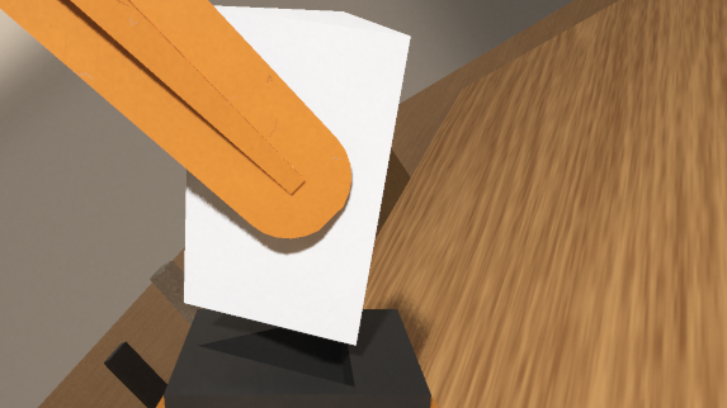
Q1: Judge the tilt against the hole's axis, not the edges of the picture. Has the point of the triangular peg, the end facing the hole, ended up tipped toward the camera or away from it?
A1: Away from it
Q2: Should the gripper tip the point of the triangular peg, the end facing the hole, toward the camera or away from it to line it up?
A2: Toward the camera
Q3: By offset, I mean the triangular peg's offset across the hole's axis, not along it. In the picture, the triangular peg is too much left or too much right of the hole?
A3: Too much left
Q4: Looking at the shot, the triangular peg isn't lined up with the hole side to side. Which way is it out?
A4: Left
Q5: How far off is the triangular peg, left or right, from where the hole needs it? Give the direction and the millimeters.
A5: 2.7 mm left
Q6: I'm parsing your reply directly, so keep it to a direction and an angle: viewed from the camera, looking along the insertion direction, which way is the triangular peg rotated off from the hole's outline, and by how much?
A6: counterclockwise 13°
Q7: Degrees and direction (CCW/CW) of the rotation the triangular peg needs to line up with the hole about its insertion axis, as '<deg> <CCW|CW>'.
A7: 13 CW
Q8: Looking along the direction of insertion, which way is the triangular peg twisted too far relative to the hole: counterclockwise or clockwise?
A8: counterclockwise
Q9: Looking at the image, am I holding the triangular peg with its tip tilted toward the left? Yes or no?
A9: Yes
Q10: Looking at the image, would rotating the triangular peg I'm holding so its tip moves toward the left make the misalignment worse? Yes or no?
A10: Yes
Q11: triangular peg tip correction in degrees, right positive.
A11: 6
